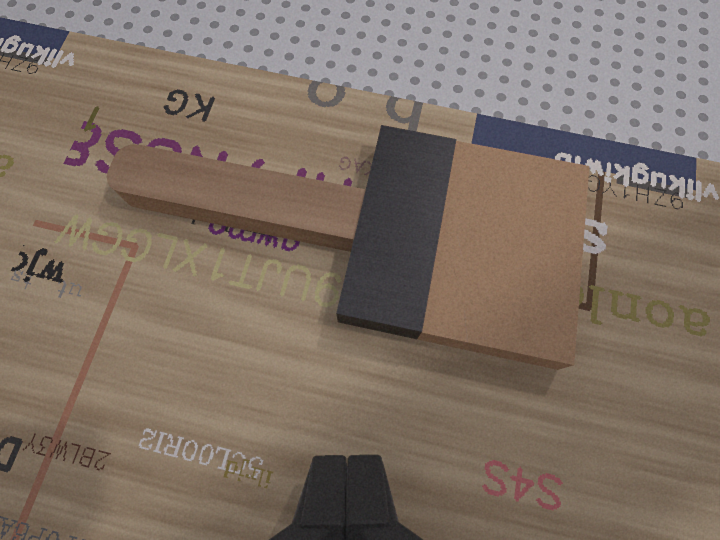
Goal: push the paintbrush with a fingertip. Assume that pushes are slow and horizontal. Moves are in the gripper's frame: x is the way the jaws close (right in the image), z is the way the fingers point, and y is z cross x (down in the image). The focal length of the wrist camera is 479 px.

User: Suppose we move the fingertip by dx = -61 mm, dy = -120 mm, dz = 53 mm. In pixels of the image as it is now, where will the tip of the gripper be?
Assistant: (177, 98)

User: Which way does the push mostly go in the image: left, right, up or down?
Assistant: up

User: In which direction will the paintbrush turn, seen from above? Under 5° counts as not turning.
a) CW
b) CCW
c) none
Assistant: a
